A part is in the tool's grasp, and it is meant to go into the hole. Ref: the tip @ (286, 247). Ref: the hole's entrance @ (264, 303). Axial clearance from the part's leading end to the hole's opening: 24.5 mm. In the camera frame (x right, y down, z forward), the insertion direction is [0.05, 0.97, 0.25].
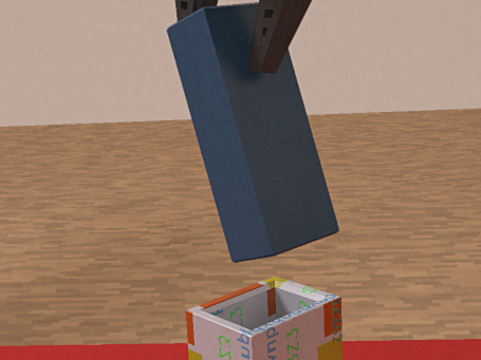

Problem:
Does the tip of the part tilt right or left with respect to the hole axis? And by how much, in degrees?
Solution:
14° right

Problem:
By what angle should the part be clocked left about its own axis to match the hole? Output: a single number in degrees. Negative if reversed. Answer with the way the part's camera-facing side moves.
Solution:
0

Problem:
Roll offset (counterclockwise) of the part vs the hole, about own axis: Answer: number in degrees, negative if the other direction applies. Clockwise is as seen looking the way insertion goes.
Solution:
0

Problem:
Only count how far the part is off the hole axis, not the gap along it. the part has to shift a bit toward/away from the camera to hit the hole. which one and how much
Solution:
away, 7.7 mm

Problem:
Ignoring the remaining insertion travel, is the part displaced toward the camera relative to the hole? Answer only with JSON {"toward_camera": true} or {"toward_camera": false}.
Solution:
{"toward_camera": true}

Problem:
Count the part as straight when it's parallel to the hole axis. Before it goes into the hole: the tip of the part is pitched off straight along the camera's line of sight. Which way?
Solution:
Toward the lens

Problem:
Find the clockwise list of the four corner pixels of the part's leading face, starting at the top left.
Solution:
(235, 262), (298, 240), (337, 233), (273, 256)

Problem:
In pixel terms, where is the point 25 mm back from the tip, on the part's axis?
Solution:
(267, 181)

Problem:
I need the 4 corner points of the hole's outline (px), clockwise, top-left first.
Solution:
(206, 309), (274, 282), (320, 297), (251, 327)

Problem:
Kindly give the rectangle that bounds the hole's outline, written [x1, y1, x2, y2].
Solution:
[206, 282, 320, 327]

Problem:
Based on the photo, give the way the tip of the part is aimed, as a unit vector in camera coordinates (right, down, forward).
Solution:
[0.27, 0.96, 0.00]

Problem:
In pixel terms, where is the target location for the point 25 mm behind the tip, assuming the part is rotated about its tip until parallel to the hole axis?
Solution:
(284, 181)

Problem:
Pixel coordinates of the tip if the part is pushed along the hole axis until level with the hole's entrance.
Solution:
(288, 310)
